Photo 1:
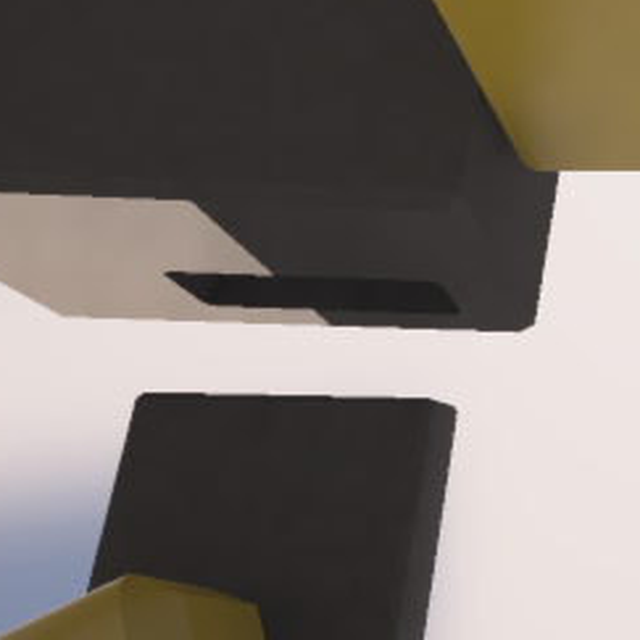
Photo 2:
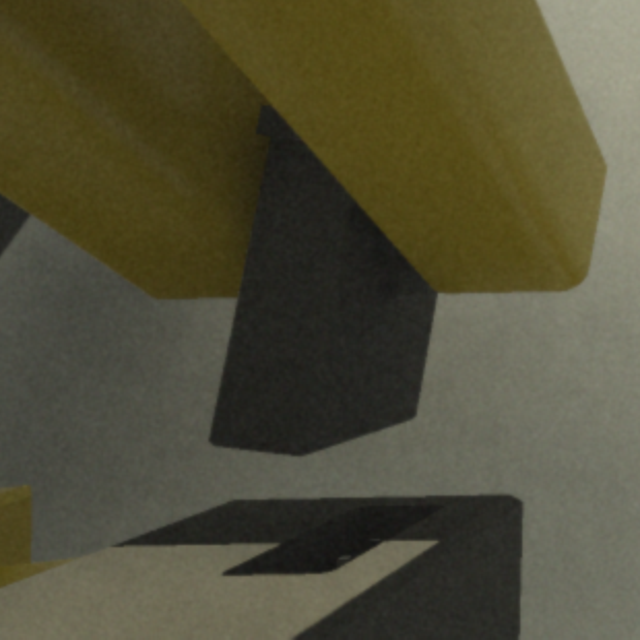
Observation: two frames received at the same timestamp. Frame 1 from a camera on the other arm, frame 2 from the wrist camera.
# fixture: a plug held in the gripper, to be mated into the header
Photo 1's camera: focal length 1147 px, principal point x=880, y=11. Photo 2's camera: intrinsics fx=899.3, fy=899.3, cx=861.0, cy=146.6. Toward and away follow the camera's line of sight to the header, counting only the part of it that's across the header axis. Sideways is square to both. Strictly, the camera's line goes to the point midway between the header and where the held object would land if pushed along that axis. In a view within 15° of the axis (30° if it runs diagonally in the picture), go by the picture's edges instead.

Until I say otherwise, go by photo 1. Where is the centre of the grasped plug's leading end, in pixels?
x=306, y=399
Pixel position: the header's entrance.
x=319, y=294
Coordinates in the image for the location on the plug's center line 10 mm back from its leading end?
x=266, y=596
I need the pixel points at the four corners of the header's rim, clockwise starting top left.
x=158, y=270, x=439, y=281, x=464, y=315, x=207, y=306
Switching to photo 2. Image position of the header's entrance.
x=345, y=535
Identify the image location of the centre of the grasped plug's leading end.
x=323, y=431
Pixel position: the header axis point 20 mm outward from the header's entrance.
x=359, y=253
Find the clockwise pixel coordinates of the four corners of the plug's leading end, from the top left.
x=202, y=446, x=339, y=409, x=418, y=419, x=302, y=458
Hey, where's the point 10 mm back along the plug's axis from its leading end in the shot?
x=348, y=295
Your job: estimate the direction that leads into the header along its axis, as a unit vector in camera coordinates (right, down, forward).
[0.02, 0.99, -0.13]
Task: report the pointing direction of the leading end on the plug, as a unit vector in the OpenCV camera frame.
[-0.11, 0.98, -0.13]
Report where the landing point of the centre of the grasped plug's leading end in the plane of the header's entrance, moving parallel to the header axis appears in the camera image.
x=317, y=528
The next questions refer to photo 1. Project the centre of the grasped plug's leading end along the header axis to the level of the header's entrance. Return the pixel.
x=336, y=279
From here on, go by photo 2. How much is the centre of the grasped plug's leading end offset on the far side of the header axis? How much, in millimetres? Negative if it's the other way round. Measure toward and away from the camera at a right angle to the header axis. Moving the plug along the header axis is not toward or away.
+3.3
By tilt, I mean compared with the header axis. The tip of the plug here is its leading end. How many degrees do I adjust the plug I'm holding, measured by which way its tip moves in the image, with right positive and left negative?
7°
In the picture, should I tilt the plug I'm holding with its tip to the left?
No
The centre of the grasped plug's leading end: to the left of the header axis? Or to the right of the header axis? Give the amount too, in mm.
1.8 mm left
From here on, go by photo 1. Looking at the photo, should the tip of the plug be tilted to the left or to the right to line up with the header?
To the right.
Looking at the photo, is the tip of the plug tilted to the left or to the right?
To the left.
